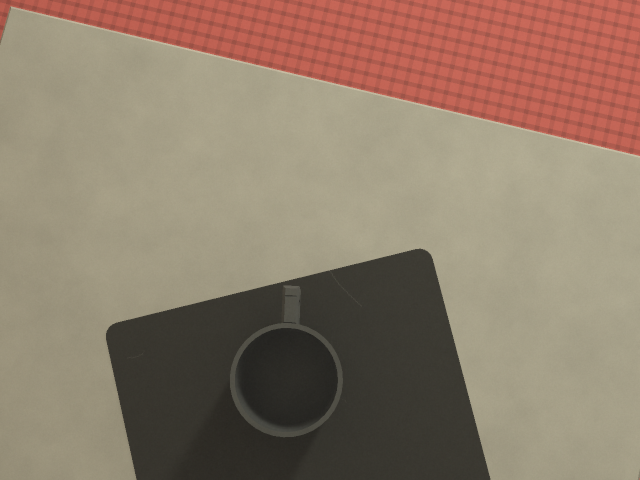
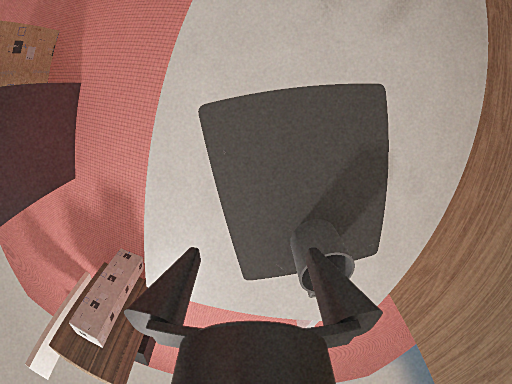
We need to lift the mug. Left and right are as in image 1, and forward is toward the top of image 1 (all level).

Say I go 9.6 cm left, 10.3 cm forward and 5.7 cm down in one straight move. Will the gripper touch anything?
No
